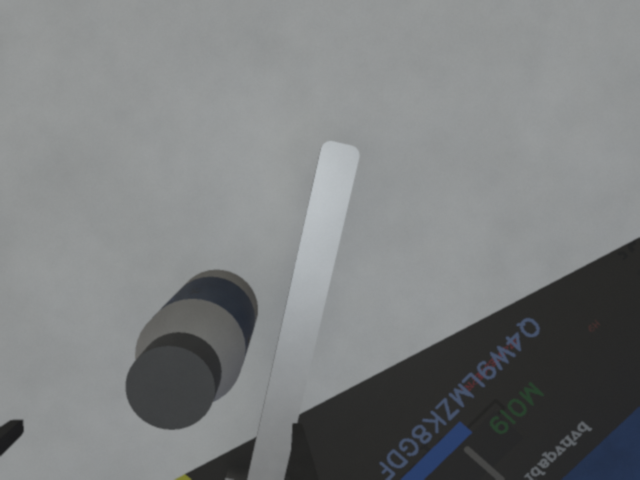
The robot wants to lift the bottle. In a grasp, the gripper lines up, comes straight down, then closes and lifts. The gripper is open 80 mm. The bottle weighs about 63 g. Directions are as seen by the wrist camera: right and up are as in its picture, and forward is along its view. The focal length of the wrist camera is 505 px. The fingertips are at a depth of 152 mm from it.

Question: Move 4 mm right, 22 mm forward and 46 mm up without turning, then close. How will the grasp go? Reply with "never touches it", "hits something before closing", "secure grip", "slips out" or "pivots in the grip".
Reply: never touches it

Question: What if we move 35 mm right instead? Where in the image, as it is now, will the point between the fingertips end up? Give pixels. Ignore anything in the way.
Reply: (276, 427)

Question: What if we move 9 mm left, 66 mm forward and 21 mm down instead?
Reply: (186, 419)

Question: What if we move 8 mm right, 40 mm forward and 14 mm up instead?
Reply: (214, 352)

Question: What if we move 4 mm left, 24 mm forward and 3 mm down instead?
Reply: (170, 410)

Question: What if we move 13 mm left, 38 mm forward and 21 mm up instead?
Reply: (156, 334)

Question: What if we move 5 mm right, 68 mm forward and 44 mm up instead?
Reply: (221, 267)
